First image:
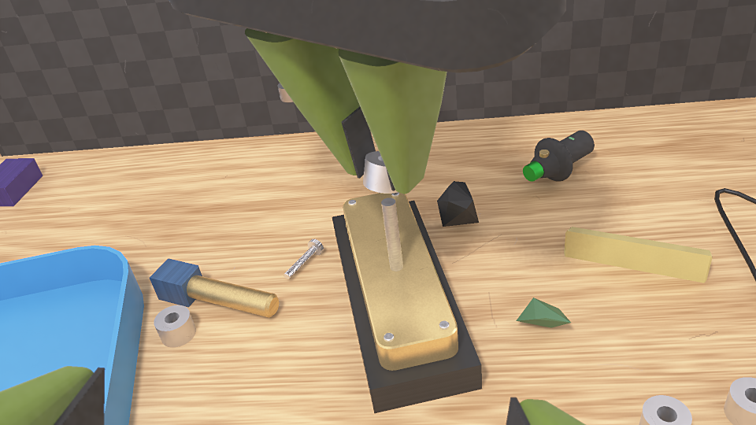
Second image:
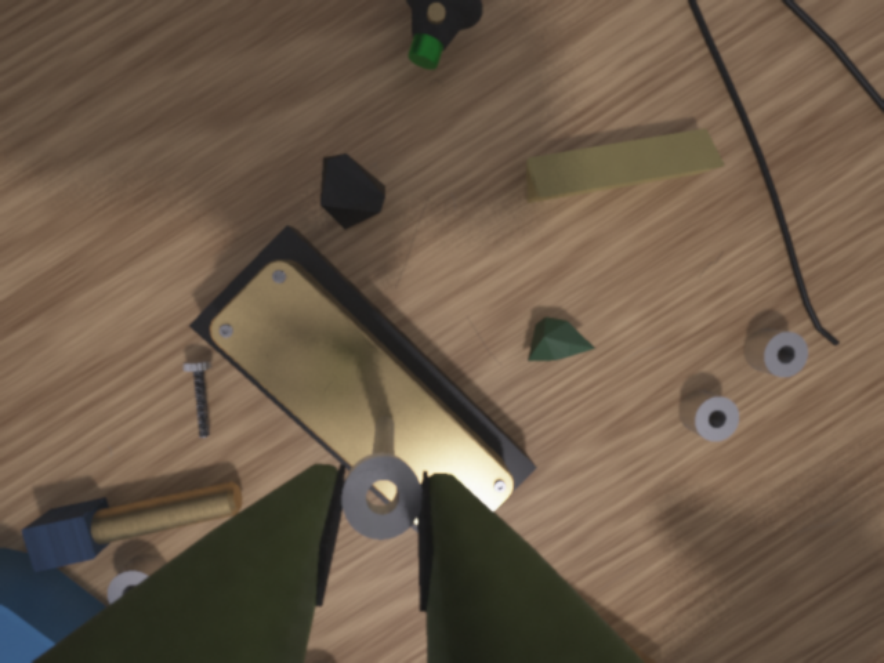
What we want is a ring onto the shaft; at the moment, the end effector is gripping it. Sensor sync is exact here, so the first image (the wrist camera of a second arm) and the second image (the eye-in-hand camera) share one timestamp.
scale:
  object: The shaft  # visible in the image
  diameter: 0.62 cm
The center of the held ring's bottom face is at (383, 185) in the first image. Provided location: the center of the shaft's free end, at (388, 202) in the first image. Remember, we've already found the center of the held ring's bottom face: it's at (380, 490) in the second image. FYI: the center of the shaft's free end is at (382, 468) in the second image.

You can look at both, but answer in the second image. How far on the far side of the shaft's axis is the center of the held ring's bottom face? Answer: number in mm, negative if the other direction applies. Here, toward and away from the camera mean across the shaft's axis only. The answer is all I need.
1.5

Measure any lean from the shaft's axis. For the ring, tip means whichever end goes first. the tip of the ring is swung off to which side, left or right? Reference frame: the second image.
left

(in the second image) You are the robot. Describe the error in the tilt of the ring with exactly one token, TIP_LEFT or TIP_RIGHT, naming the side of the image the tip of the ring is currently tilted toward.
TIP_LEFT

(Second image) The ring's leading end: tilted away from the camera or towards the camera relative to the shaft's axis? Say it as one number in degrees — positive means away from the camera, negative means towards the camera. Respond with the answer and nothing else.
16

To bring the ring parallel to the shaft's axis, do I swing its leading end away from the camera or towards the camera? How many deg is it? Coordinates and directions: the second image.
16° towards
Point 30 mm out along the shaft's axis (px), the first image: (380, 142)
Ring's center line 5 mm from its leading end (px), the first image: (384, 174)
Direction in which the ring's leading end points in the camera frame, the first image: [-0.10, 0.89, 0.44]
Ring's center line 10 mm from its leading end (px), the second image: (382, 496)
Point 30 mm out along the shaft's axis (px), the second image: (379, 524)
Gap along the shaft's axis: 9.8 mm
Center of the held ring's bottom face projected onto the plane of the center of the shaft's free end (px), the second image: (381, 474)
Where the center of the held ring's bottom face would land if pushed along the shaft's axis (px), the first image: (385, 203)

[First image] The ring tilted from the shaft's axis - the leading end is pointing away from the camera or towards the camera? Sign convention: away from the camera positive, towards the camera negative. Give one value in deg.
-10
